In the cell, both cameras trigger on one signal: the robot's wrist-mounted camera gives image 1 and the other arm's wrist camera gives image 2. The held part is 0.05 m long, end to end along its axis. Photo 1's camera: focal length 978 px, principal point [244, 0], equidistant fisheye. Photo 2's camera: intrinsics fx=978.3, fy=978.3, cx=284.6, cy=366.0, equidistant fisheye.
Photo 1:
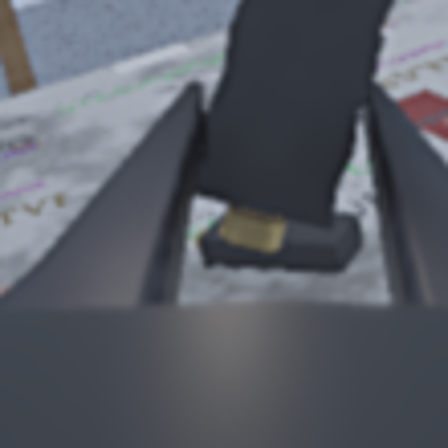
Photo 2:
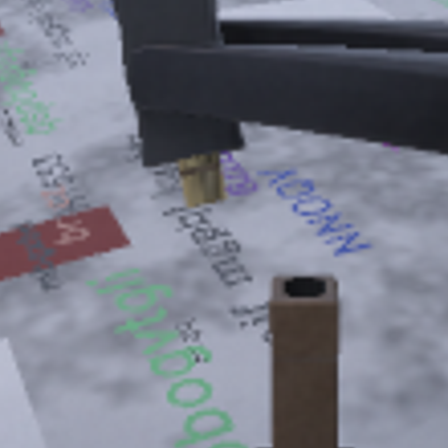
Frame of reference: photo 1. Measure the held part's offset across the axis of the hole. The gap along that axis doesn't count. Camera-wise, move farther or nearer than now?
Nearer

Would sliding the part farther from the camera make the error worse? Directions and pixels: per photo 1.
Yes

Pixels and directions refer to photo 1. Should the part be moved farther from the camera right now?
No

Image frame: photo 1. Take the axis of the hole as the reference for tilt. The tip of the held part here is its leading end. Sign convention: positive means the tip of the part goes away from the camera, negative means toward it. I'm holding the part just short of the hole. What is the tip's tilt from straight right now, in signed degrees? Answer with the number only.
-10

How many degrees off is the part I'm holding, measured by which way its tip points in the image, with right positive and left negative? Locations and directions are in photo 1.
-10°

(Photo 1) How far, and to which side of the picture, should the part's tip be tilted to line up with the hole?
10° to the right

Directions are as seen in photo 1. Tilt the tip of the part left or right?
Right
